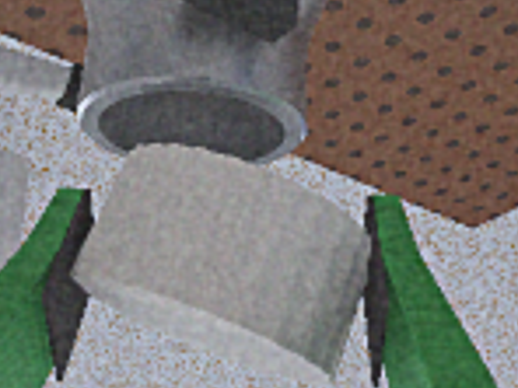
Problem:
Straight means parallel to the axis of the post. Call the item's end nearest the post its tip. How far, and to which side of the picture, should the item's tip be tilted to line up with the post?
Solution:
19° to the left

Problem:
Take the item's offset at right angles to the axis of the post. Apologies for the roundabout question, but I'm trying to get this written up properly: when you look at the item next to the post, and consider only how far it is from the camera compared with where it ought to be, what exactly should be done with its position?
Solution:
Move it farther from the camera

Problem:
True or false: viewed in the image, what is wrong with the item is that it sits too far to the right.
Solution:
True

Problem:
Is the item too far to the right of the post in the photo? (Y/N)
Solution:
Y

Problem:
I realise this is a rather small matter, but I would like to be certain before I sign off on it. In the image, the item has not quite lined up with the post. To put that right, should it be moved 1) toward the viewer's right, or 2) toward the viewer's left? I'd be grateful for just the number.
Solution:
2
